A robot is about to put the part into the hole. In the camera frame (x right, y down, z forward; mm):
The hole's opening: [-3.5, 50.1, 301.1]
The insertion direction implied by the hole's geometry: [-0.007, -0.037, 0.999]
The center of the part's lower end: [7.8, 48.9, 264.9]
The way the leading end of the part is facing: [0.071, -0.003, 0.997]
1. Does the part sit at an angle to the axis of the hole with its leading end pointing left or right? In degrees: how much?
right, 4 degrees
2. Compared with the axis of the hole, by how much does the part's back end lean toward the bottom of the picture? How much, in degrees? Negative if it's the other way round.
-2
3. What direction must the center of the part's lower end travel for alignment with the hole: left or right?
left
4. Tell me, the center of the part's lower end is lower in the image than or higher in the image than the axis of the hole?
higher
